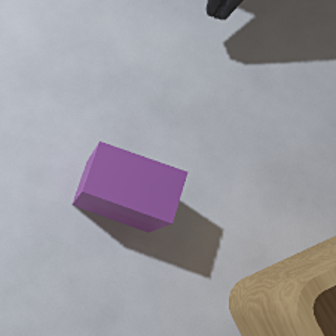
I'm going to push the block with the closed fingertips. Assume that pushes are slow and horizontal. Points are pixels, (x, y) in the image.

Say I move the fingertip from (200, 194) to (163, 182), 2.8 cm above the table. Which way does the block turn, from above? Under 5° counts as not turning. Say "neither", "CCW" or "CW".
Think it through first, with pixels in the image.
In the image, it goes mostly left.
The center of mass is at (125, 189).
The push's line passes above the center of mass.
Pushing left, above the center of mass, turns it counterclockwise.
Answer: CCW
